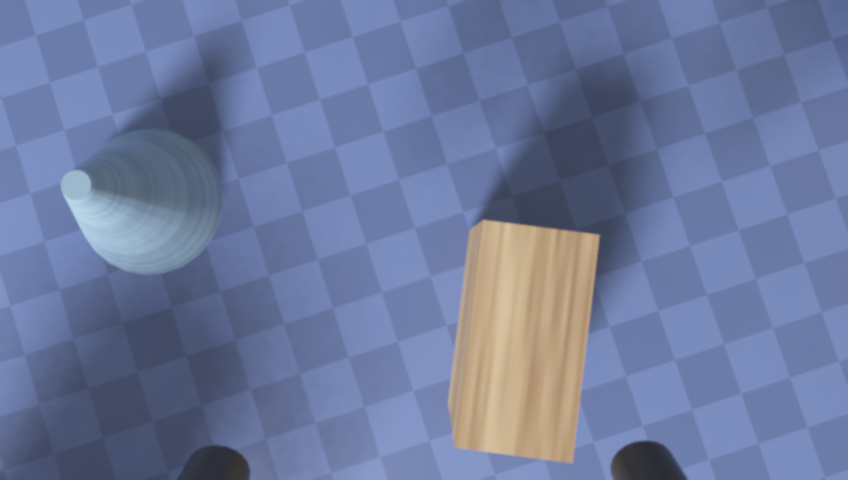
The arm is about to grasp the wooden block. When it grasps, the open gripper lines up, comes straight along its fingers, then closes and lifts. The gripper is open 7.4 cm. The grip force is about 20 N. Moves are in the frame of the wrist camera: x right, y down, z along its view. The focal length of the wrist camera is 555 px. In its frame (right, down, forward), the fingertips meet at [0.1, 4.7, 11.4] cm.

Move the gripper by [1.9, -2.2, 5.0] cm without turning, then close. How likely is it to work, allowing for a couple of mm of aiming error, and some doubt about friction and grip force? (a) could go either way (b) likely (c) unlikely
b

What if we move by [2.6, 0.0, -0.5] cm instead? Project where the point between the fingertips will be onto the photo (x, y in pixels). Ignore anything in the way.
[563, 478]
